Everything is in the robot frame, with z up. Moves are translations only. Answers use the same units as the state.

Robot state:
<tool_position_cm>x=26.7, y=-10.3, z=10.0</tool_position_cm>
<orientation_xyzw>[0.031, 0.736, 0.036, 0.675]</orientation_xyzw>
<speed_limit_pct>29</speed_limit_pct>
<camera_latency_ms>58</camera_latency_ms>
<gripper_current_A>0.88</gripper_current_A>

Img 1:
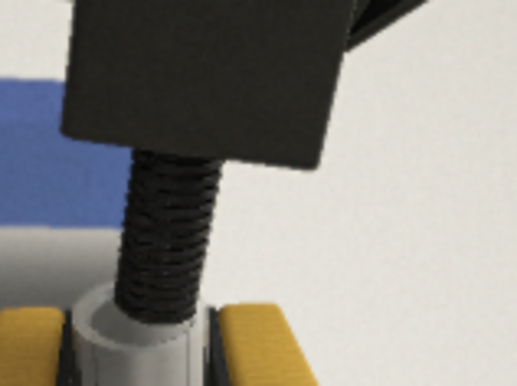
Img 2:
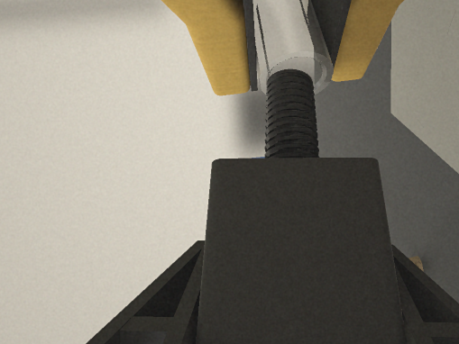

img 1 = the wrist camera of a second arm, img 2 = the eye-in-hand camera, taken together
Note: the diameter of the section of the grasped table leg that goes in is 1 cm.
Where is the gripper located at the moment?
x=26.7, y=-10.3, z=10.0
